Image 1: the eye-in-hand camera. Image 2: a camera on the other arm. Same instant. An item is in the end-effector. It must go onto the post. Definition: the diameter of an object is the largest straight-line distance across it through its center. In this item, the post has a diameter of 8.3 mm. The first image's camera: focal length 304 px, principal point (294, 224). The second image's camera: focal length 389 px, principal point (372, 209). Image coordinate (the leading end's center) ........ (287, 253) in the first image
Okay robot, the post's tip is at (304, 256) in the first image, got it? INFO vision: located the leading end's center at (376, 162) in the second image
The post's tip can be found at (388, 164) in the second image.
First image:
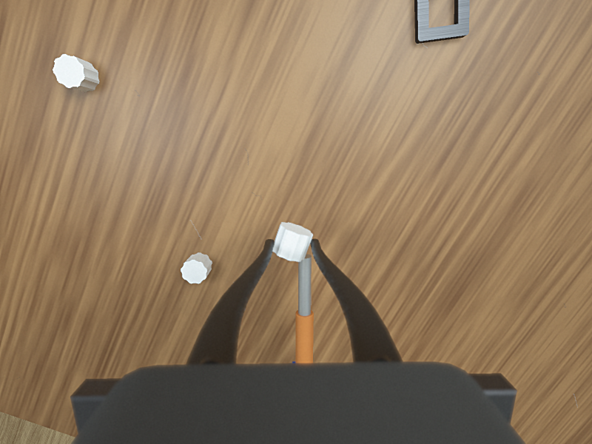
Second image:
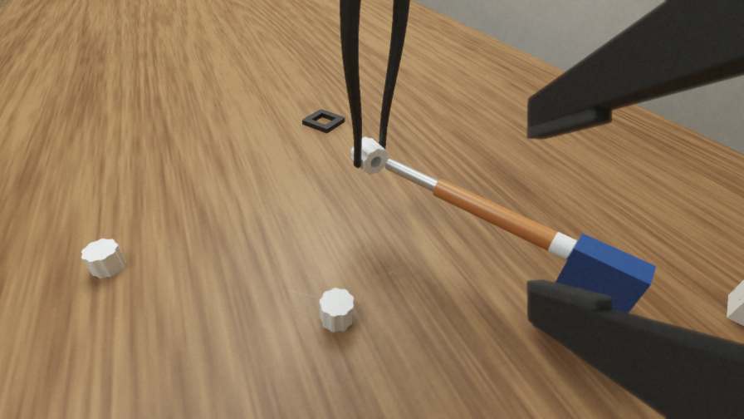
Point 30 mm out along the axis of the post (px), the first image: (305, 209)
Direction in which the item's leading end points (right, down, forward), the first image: [-0.32, 0.92, 0.24]
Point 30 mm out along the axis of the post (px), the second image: (356, 148)
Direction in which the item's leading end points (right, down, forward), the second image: [0.54, 0.57, -0.62]
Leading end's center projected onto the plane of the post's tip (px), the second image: (380, 164)
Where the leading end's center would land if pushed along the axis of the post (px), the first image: (287, 259)

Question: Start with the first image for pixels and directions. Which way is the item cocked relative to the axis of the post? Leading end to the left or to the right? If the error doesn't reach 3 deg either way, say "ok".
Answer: Left

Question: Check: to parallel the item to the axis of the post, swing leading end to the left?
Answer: No

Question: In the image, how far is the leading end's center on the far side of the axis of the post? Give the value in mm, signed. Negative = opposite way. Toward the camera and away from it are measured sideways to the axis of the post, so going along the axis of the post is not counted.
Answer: -5.3

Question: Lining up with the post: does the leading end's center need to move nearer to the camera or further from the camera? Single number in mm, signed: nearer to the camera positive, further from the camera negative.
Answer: -5.3

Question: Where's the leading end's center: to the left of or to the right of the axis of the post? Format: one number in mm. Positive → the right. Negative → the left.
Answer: -10.6

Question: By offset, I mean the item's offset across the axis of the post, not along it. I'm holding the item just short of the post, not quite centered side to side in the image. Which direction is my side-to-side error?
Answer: Leftward.

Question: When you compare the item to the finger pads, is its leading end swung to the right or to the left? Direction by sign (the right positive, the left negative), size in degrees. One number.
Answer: -19

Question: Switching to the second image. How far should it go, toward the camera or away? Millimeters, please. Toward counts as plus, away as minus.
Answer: -11.6 mm

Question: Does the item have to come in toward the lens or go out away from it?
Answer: out

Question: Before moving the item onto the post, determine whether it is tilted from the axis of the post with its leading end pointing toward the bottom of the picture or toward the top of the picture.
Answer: Down

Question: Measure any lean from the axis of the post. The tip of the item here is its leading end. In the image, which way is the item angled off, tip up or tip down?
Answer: Tip down
